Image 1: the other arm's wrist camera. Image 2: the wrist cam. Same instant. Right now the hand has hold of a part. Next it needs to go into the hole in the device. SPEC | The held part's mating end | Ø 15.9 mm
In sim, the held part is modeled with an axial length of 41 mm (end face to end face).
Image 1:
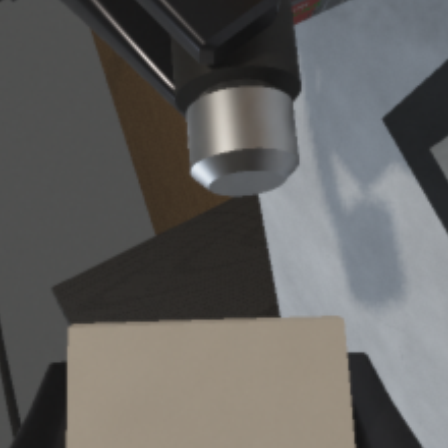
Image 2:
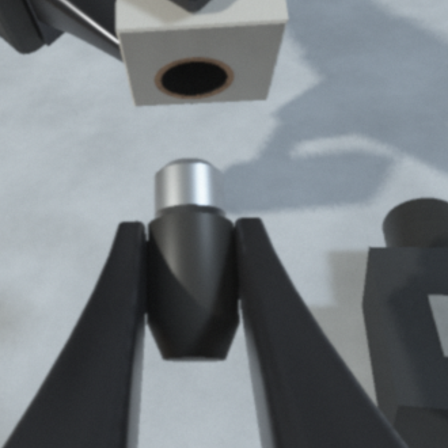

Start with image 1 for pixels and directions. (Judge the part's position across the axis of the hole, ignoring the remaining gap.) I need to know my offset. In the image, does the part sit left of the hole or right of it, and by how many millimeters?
Right of it, 3 mm
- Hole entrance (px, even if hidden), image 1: (234, 337)
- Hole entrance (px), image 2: (194, 79)
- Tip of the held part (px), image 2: (188, 168)
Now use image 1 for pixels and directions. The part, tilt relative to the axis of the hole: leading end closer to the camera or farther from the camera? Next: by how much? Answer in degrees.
1 degree farther
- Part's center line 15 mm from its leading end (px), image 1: (237, 89)
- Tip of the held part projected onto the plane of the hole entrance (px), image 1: (254, 334)
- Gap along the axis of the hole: 22 mm
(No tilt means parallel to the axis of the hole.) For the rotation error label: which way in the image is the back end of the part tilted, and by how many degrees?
Left, 2°
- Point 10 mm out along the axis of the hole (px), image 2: (195, 116)
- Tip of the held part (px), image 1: (246, 184)
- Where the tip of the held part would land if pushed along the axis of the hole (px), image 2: (184, 85)
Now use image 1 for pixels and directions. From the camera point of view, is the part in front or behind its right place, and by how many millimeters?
In front, 2 mm
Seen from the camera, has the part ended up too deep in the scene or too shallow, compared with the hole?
Too shallow
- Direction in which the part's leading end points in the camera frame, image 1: [0.06, 0.97, -0.25]
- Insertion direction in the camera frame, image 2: [-0.01, -0.92, 0.40]
